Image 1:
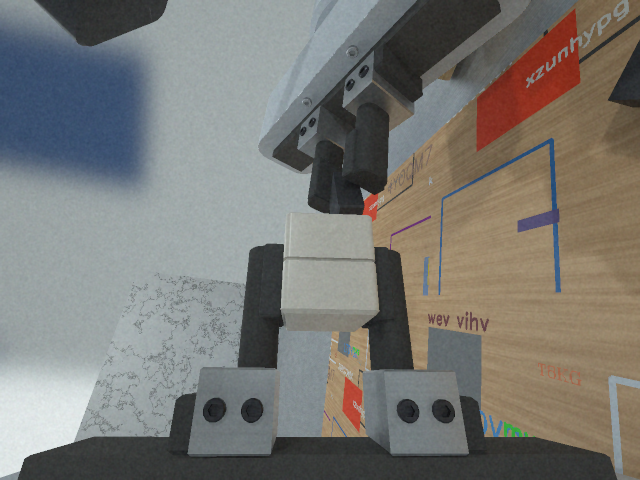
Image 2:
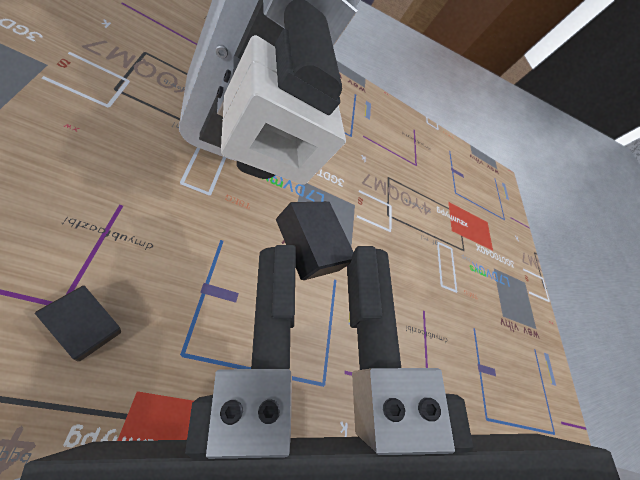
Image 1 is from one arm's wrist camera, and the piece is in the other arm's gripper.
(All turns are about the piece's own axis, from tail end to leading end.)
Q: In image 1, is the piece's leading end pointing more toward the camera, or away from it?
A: Toward

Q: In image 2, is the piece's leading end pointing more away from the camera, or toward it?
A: Away

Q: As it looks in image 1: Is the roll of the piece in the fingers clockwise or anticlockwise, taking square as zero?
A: Anticlockwise

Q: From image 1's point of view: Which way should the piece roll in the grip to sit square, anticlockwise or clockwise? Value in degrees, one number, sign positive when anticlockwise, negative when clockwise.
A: -34

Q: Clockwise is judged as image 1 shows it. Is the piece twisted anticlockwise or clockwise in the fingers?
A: Anticlockwise
